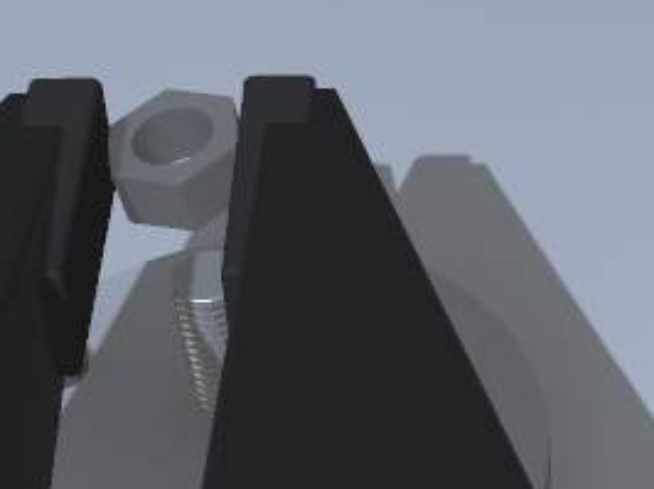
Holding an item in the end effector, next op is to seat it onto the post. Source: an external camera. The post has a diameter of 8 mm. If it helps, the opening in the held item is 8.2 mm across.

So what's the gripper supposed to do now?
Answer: Swing the item's top 6° to the right, pivoting on its lower end. Shift the item 1.0 mm toward the viewer. Then guide it straight on.
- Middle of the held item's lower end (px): (190, 184)
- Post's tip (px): (206, 275)
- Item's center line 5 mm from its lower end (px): (177, 148)
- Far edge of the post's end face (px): (201, 250)
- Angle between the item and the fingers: 88°
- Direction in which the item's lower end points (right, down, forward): [0.12, 0.72, 0.69]
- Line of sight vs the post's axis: 46°
